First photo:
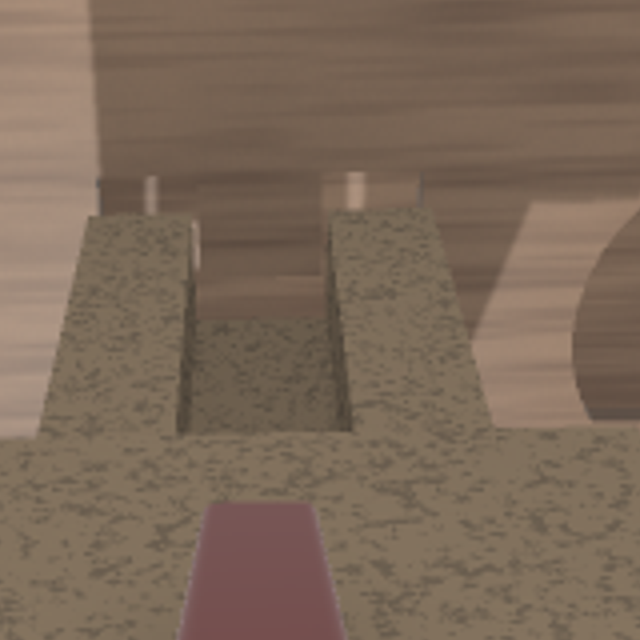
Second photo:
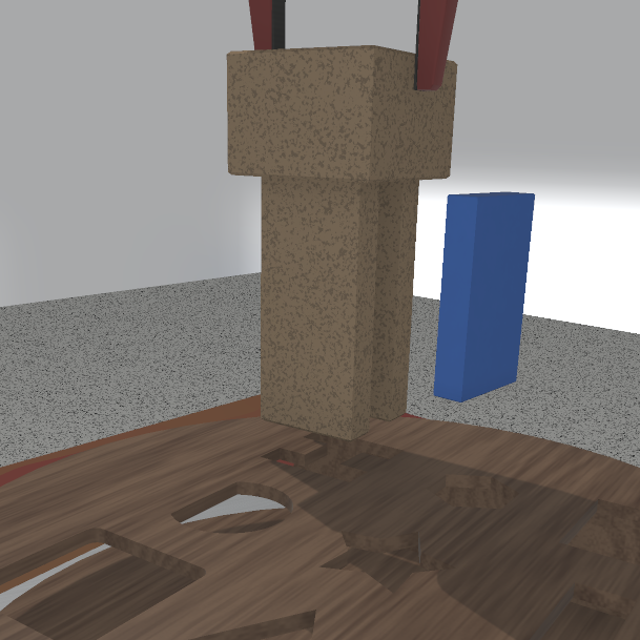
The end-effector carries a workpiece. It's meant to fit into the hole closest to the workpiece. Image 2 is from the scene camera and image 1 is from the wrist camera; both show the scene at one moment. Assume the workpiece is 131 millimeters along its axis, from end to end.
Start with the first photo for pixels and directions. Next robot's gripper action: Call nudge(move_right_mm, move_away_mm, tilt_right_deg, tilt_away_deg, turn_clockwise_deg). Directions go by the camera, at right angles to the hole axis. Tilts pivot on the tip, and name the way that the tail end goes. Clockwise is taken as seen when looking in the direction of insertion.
nudge(0.0, 0.0, 0, 0, 0)
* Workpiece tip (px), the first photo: (262,380)
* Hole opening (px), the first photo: (261,341)
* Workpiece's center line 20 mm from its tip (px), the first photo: (263,440)
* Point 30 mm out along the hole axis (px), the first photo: (262,424)
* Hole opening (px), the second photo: (333,453)
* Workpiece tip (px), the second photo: (334,418)
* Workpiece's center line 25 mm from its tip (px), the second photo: (336,356)
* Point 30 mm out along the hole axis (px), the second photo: (335,380)
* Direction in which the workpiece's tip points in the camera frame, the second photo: [-0.02, 0.95, 0.30]
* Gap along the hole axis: 15 mm
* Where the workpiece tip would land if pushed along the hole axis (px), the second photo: (333,453)
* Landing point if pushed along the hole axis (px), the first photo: (261,341)
